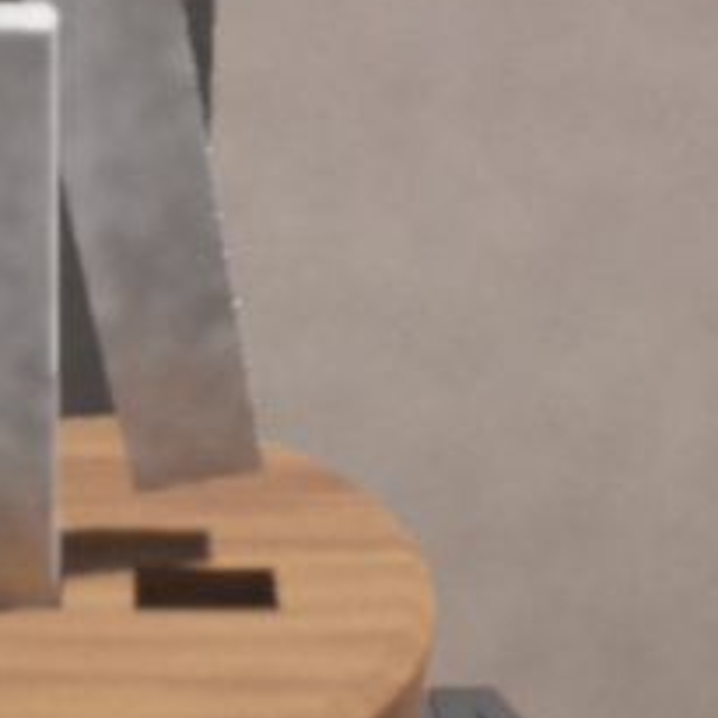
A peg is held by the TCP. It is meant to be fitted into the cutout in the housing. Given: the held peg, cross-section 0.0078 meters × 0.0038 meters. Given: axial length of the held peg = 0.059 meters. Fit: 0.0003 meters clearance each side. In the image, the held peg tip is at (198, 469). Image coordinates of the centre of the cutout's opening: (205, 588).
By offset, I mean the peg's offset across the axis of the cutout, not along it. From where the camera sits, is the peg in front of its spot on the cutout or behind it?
behind

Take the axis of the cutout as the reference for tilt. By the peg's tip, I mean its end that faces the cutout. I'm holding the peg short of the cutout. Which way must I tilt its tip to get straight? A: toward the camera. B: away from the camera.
A

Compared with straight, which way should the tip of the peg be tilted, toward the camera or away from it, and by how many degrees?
Toward the camera, 2°

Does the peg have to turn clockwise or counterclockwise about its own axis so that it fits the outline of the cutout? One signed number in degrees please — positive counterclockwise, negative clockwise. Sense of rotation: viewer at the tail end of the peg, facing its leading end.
0

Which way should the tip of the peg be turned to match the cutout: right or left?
Left

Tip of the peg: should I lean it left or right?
Left.
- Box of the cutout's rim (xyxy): [132, 566, 280, 611]
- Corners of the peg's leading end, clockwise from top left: (141, 466), (253, 447), (257, 472), (142, 492)
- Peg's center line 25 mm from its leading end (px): (117, 69)
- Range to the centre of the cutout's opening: 8.5 cm
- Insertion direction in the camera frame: [-0.01, 0.92, 0.39]

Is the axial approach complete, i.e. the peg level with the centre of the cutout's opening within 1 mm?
No
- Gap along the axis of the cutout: 5 mm
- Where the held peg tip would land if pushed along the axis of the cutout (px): (195, 539)
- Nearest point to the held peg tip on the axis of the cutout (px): (209, 517)
